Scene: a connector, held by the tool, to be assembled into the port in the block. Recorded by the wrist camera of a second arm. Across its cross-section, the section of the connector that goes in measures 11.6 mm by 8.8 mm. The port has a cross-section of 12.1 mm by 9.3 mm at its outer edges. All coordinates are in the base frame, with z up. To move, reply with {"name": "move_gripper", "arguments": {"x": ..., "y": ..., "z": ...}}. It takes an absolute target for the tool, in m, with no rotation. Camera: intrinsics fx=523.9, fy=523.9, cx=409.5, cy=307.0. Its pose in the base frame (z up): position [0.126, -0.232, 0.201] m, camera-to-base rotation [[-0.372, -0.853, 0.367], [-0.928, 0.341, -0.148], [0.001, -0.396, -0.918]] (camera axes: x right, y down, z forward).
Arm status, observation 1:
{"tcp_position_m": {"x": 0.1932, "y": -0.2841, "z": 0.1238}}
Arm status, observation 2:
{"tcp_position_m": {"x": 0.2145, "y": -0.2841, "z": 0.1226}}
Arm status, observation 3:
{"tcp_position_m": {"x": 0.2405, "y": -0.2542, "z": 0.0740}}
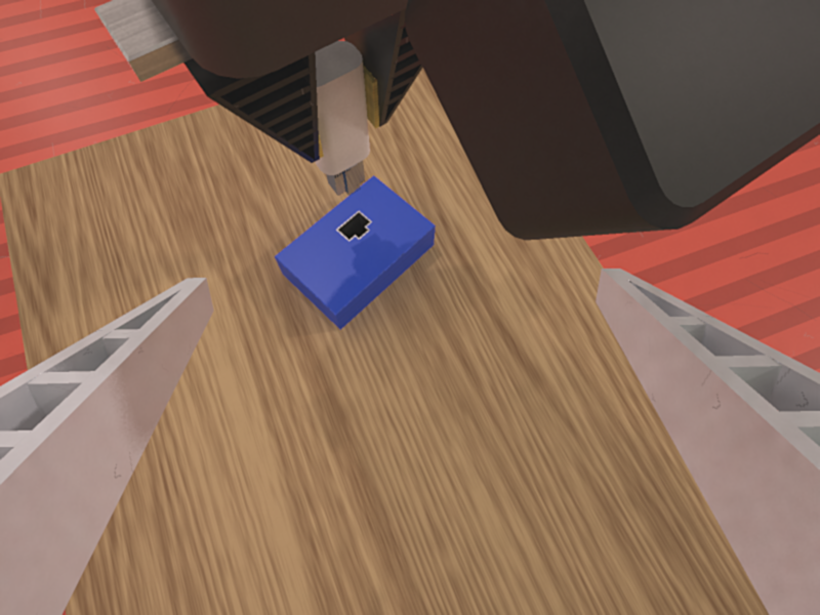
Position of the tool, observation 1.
{"x": 0.1932, "y": -0.2841, "z": 0.1238}
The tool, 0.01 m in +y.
{"name": "move_gripper", "arguments": {"x": 0.2405, "y": -0.2442, "z": 0.0740}}
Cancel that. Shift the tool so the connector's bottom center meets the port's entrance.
{"name": "move_gripper", "arguments": {"x": 0.2404, "y": -0.2540, "z": 0.0449}}
